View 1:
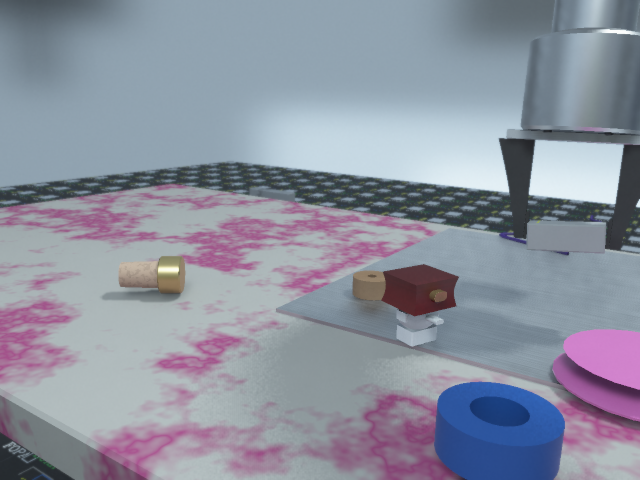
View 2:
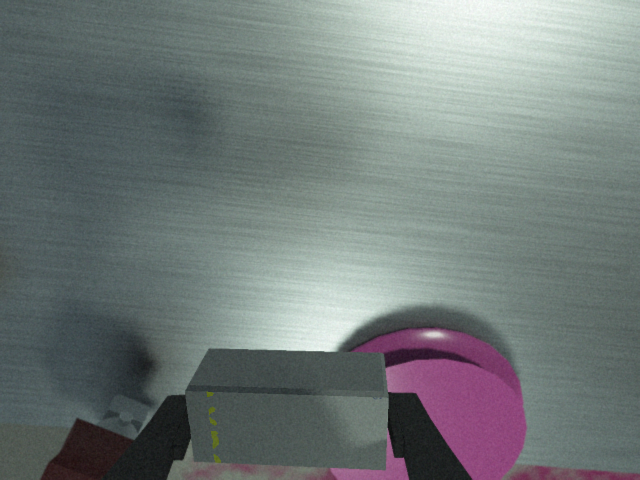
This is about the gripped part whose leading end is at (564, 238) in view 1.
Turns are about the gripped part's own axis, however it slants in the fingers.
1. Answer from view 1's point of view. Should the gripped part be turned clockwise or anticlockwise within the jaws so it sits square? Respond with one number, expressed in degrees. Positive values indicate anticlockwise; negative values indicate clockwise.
-5

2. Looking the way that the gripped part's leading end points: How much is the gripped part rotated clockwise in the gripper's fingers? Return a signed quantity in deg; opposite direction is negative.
5

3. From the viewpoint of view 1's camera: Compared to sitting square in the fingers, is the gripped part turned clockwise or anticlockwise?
anticlockwise
